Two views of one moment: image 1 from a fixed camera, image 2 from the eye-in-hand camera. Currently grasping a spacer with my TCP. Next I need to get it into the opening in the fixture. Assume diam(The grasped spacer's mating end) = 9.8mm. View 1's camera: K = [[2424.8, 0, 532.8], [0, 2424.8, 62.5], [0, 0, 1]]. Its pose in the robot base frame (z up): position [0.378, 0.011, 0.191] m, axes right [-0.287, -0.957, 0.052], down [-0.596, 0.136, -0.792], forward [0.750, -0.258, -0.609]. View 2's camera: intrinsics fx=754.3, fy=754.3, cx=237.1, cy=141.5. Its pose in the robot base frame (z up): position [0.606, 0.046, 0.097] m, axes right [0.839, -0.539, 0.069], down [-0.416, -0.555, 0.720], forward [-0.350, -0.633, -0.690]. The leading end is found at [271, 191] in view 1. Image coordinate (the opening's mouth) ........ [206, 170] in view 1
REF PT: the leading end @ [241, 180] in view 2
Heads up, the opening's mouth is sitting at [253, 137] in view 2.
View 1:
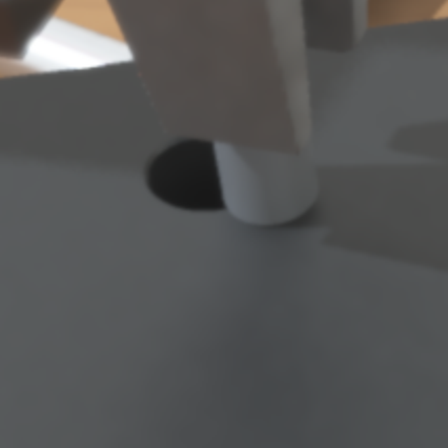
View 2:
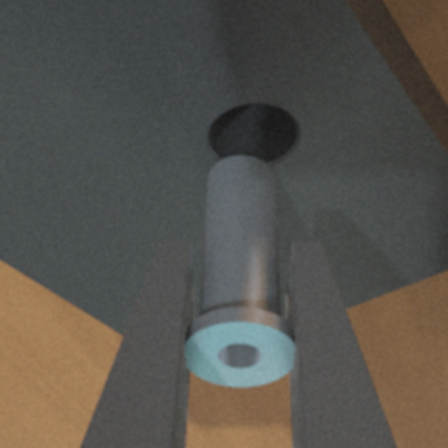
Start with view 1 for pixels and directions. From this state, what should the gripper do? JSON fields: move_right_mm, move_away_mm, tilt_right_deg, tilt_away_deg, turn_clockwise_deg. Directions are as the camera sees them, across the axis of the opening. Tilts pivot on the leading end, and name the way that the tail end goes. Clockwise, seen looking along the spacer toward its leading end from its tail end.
{"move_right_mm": -6.7, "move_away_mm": 4.6, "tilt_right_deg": 6, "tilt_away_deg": 2, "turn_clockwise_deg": 0}
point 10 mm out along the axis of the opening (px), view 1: [203, 96]
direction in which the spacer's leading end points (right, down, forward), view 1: [0.05, 0.76, 0.65]
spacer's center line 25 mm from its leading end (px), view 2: [240, 327]
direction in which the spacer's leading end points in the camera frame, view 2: [0.01, -0.66, 0.75]
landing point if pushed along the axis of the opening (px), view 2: [241, 176]
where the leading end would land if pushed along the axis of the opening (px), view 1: [271, 197]
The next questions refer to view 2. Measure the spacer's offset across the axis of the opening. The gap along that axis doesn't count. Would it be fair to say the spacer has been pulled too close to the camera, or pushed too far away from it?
pushed
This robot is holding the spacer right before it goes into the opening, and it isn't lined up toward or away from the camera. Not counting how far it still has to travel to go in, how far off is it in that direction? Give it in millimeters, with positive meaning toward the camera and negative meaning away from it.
-7.8 mm
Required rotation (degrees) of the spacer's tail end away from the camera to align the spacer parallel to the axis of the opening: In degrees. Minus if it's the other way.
5
